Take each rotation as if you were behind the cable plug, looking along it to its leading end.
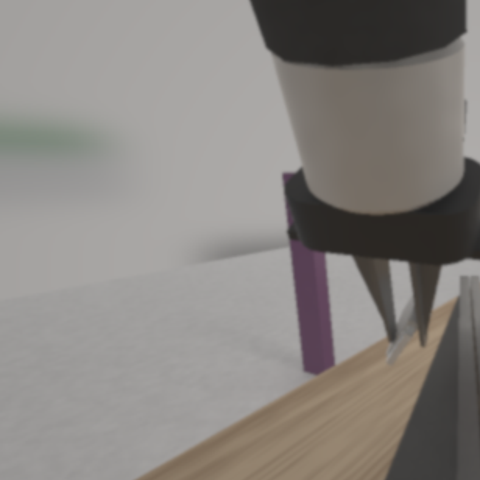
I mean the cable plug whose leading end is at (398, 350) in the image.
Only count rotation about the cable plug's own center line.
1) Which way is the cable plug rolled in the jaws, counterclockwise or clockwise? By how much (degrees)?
counterclockwise, 26°

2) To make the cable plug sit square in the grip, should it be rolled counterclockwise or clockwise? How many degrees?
clockwise, 26°
